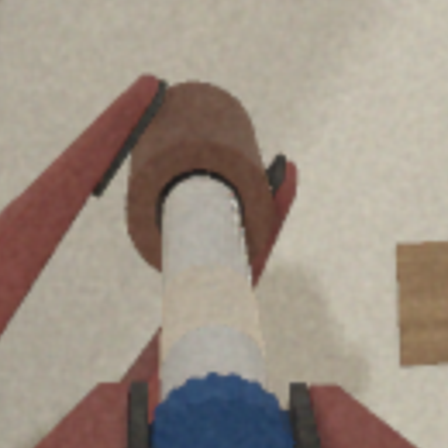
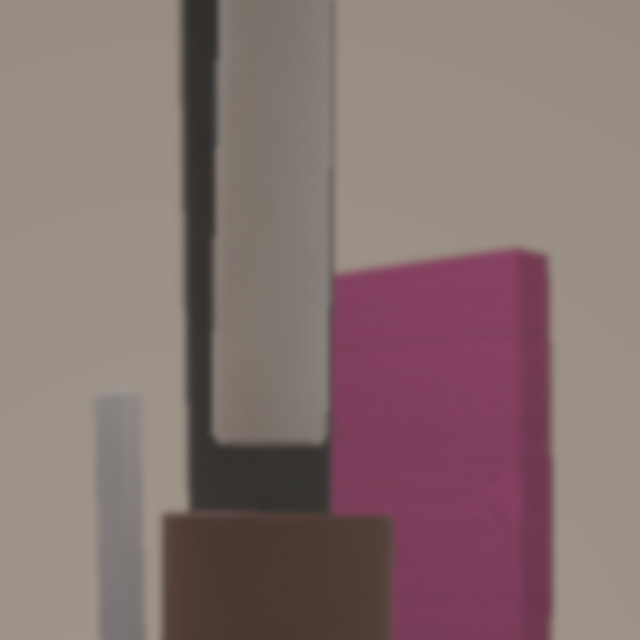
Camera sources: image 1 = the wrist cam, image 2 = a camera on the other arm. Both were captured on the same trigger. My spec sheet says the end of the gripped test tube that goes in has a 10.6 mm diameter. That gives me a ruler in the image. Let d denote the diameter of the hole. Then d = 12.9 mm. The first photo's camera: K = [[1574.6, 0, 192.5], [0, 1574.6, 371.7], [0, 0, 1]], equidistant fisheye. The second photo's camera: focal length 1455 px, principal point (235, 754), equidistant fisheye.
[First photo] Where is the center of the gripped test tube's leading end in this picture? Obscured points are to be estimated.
(200, 212)
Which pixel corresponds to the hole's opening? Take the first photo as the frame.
(199, 212)
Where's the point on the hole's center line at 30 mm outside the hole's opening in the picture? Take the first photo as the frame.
(204, 271)
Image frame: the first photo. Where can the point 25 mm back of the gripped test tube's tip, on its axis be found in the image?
(204, 261)
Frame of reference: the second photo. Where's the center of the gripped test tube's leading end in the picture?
(269, 443)
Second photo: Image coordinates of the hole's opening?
(278, 512)
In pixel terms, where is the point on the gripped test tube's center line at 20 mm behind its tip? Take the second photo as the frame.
(272, 233)
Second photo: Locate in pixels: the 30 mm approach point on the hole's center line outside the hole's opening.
(283, 194)
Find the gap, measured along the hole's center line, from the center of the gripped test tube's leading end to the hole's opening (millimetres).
6.5
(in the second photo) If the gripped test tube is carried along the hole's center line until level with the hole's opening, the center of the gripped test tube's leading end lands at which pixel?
(268, 512)
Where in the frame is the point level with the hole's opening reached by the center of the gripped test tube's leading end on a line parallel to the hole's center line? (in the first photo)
(199, 201)
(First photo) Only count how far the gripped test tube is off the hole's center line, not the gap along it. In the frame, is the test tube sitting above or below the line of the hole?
Above
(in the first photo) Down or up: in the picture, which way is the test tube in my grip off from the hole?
up
